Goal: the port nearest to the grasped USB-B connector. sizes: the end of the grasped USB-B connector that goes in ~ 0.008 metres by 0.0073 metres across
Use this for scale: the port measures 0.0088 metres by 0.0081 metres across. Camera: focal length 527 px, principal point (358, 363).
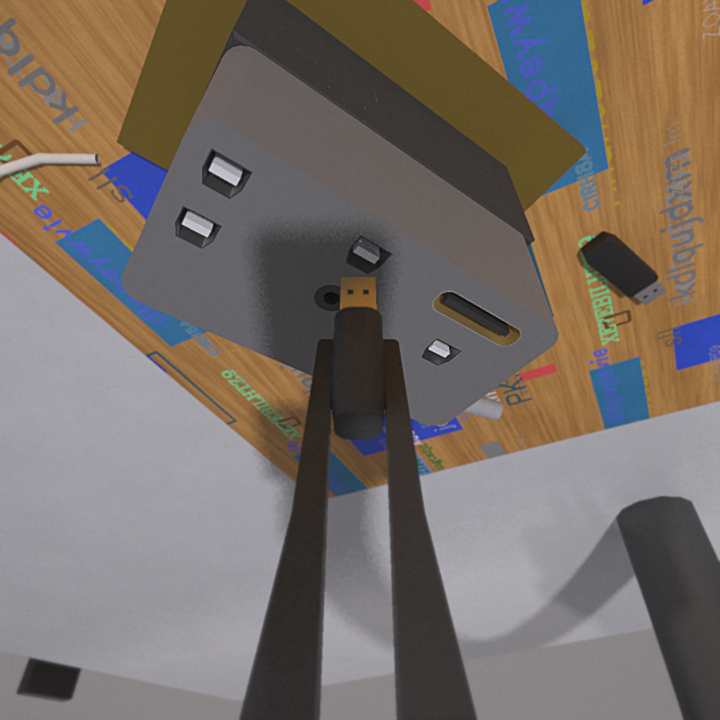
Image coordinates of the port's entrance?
(366, 256)
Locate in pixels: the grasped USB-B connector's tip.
(358, 288)
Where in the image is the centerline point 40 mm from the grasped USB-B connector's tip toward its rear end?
(358, 424)
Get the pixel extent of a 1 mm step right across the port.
4.1
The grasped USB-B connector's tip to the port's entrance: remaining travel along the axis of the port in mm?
8 mm
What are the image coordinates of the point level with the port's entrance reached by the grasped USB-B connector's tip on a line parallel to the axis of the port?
(358, 266)
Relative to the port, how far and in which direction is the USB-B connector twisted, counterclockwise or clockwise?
It's twisted 34° counterclockwise.
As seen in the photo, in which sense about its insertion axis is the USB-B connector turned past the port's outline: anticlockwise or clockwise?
anticlockwise
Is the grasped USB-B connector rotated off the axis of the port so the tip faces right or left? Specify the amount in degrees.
0°
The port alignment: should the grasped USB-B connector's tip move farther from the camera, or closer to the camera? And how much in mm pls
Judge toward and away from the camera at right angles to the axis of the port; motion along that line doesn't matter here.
closer, 3 mm
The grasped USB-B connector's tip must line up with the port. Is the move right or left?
right
